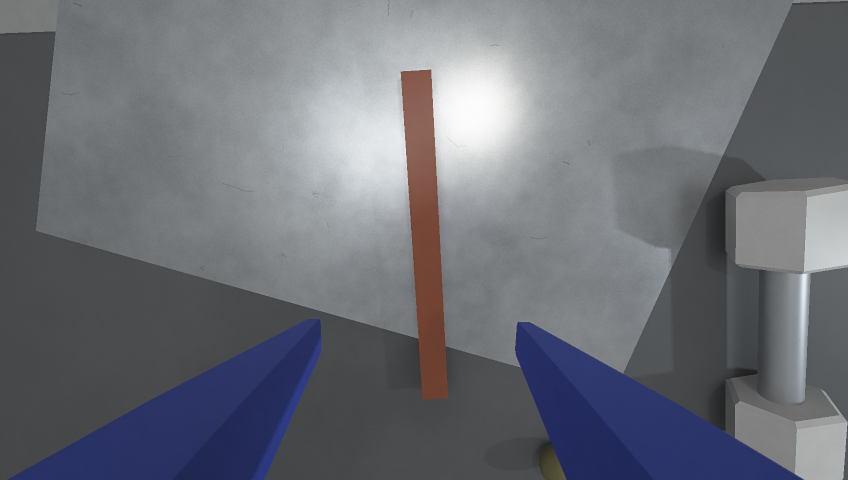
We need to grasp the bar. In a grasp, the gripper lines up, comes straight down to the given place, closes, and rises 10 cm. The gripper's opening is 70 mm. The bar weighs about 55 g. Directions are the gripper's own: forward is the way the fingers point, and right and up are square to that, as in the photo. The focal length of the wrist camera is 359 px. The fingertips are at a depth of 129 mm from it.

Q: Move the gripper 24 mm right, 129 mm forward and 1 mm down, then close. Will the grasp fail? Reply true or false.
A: false

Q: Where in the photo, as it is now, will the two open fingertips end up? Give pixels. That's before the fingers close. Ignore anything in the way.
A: [404, 253] and [502, 254]

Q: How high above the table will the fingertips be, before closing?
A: 5 mm

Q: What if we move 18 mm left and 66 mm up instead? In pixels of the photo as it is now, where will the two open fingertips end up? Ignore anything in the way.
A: [257, 142] and [474, 146]

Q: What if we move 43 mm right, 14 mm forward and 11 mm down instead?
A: [438, 344] and [611, 346]

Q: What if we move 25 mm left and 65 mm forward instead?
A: [307, 278] and [438, 280]

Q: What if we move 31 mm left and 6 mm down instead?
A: [235, 348] and [429, 351]
